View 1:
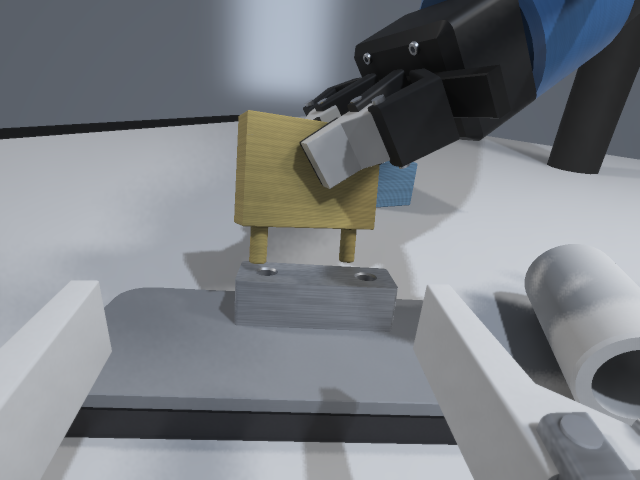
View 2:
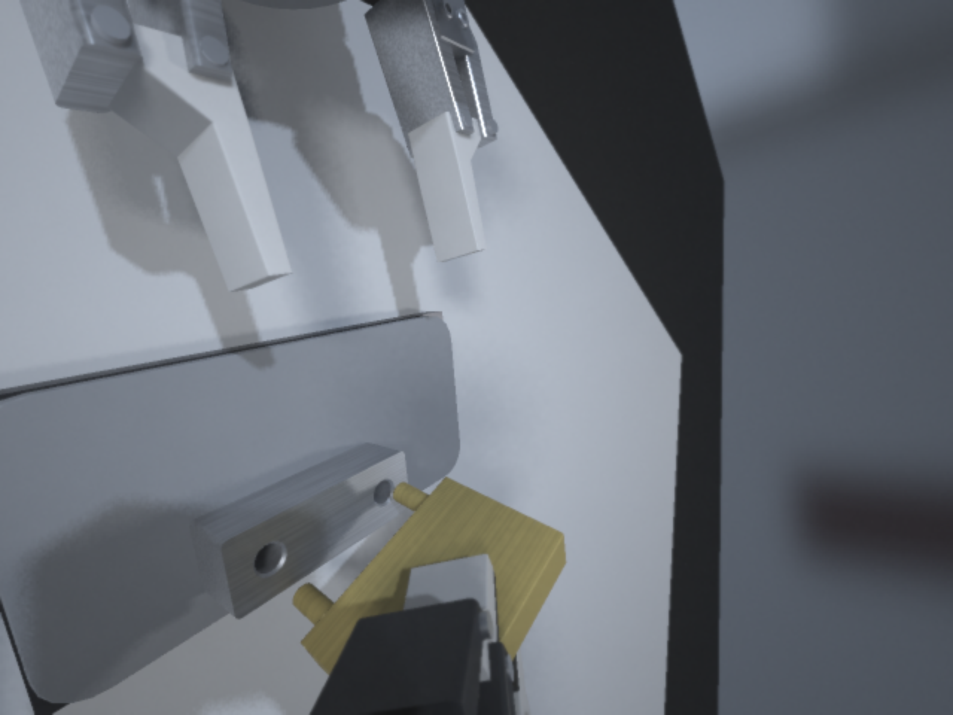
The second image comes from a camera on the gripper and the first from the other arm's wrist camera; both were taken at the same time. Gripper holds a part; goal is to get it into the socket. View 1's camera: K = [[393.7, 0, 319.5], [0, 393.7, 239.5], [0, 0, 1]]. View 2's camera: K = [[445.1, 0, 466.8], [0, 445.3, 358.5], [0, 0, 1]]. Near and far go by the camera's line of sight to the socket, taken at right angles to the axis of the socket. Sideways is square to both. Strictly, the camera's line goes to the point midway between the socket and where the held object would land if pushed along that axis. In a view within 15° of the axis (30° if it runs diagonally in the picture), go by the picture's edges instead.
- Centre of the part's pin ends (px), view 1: (304, 262)
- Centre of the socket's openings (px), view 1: (316, 274)
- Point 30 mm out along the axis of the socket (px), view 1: (322, 202)
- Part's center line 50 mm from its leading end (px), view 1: (312, 142)
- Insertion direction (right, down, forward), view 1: [-0.08, 0.96, 0.28]
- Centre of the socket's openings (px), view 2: (333, 522)
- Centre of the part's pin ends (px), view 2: (355, 537)
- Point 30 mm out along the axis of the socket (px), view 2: (403, 554)
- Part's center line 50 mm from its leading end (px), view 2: (485, 627)
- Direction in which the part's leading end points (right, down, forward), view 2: [-0.79, -0.22, 0.57]
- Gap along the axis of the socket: 2.3 mm
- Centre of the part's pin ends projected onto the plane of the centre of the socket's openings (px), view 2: (350, 535)
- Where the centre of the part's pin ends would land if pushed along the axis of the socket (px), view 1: (303, 267)

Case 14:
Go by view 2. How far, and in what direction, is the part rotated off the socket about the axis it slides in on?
21 degrees counterclockwise

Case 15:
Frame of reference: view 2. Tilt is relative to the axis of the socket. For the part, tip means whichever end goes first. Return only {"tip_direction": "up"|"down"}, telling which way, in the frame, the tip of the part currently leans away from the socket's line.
{"tip_direction": "up"}

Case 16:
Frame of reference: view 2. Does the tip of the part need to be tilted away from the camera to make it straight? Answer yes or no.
yes

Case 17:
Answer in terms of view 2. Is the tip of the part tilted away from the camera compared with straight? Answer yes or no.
no

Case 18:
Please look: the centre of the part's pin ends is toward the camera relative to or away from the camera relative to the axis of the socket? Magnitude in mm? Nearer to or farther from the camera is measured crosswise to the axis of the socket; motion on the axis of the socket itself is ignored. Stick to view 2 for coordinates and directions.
Away, 8.8 mm

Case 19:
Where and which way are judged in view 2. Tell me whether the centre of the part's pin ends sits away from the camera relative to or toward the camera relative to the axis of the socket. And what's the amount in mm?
Away, 8.8 mm

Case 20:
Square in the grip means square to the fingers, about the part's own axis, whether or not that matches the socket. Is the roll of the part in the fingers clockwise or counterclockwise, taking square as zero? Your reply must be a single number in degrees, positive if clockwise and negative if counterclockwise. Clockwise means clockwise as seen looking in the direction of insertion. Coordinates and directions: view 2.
0
